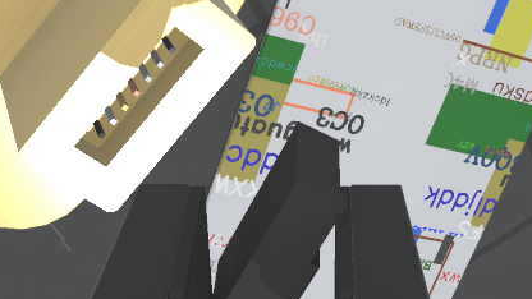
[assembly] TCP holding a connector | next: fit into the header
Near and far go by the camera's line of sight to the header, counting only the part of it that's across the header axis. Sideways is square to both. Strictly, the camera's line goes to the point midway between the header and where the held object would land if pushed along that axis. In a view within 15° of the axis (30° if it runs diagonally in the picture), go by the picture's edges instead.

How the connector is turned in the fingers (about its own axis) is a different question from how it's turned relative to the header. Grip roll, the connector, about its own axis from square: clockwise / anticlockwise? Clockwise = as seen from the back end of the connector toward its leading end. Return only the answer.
clockwise

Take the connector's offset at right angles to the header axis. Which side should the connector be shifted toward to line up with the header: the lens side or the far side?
the lens side

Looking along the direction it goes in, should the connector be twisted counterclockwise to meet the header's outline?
No.

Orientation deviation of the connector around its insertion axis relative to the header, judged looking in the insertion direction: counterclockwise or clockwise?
counterclockwise

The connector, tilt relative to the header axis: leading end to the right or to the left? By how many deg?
right, 19°

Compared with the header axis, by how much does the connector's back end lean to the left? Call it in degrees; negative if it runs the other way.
19

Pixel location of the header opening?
[139, 97]

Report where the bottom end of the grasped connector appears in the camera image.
[276, 201]

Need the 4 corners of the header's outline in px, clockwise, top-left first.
[173, 25], [204, 48], [106, 167], [73, 146]

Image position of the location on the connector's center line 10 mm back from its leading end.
[272, 250]

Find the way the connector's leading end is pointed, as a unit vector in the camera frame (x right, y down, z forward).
[-0.01, -0.54, 0.84]

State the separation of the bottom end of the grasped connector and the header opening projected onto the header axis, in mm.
29.9 mm

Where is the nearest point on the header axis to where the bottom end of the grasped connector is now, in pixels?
[194, 204]

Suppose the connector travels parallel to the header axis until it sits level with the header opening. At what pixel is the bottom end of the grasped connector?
[209, 97]

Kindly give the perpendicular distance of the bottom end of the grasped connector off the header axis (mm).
9.5 mm
